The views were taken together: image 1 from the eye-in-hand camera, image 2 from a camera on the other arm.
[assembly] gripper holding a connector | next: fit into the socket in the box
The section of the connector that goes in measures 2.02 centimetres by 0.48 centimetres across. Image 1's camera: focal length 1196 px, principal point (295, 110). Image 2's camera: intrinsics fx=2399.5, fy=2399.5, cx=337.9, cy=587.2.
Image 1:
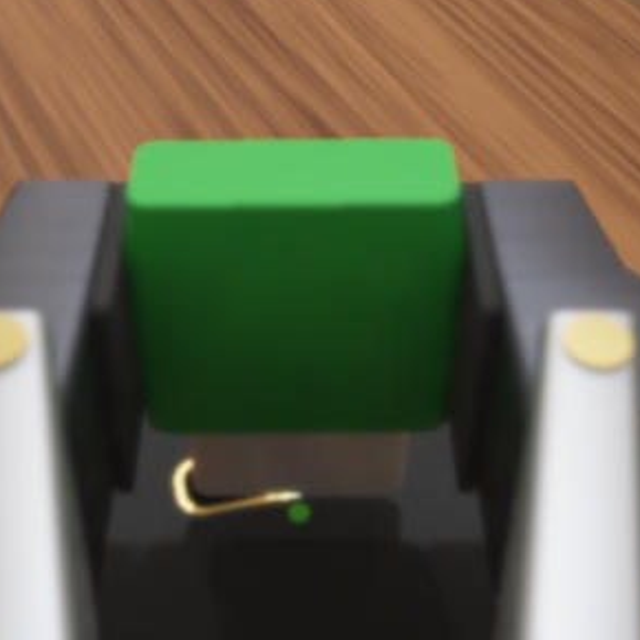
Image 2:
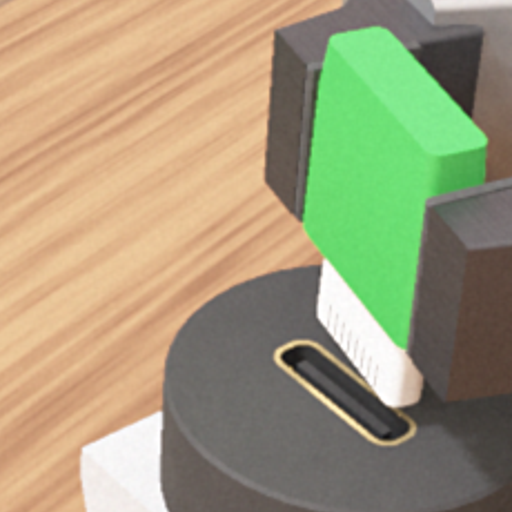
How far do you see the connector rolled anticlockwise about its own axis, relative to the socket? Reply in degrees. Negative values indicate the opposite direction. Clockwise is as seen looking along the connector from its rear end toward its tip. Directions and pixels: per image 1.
-13.1
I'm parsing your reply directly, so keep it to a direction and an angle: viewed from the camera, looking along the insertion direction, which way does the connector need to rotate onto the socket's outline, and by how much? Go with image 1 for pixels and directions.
counterclockwise 13.1°
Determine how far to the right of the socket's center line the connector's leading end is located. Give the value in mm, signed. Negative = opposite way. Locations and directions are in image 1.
1.2
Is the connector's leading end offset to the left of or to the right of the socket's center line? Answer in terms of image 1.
right
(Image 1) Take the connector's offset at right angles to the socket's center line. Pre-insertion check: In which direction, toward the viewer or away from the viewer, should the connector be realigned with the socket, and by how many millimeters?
Away from the viewer, 3.5 mm
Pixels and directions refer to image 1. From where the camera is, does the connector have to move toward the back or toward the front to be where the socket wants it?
back
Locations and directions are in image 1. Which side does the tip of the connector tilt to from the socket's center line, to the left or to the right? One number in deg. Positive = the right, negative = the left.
0.6
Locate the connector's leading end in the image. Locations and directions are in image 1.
(298, 475)
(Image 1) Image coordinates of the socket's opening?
(286, 468)
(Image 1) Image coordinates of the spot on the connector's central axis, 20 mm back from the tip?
(296, 331)
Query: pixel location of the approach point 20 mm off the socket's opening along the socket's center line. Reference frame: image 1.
(284, 328)
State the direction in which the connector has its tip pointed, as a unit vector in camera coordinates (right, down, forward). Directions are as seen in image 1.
[0.01, 0.80, 0.60]
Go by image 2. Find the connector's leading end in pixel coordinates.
(367, 355)
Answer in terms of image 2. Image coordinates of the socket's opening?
(344, 392)
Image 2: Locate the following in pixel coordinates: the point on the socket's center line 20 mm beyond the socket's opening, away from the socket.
(359, 259)
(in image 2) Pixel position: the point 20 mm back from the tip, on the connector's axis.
(387, 221)
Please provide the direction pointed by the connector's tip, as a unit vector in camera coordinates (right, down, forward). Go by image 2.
[-0.11, 0.71, 0.70]
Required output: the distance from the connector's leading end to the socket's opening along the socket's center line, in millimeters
3.7
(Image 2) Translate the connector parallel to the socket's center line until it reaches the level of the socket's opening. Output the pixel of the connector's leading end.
(364, 379)
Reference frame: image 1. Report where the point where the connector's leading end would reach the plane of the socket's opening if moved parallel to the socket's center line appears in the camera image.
(298, 498)
